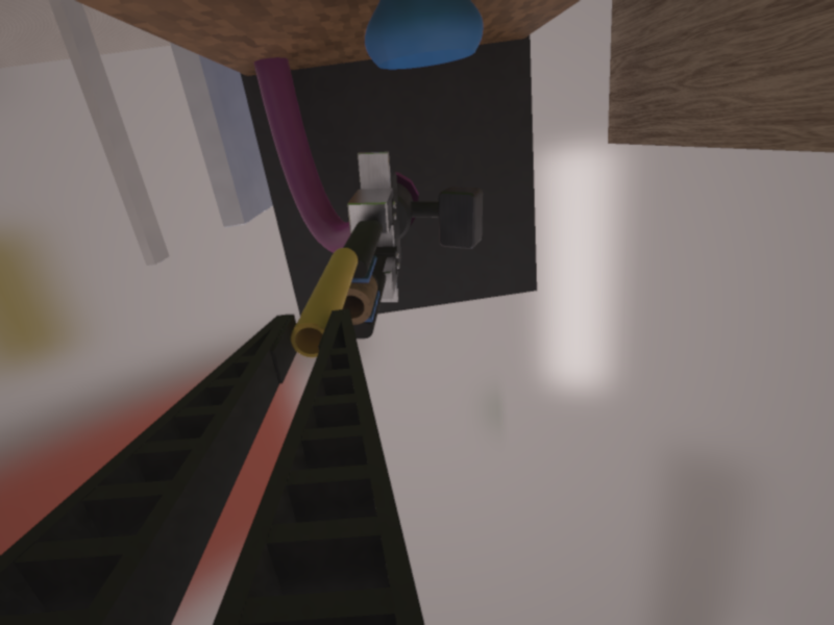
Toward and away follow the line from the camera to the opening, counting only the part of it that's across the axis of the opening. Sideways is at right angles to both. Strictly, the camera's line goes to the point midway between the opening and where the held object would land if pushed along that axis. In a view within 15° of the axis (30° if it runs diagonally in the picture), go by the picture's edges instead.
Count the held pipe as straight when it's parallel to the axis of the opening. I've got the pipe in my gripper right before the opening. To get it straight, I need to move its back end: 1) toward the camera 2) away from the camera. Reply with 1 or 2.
2

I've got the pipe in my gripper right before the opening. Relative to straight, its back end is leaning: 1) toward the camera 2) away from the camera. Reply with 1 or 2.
1

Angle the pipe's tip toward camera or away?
toward

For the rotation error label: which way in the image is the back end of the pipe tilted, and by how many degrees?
Right, 2°

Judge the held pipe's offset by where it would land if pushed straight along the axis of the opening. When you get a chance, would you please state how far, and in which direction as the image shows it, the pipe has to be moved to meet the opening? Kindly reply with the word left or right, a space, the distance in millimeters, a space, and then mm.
right 11.9 mm

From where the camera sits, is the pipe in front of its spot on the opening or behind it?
in front

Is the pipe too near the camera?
Yes

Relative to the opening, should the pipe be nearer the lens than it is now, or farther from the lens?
Farther
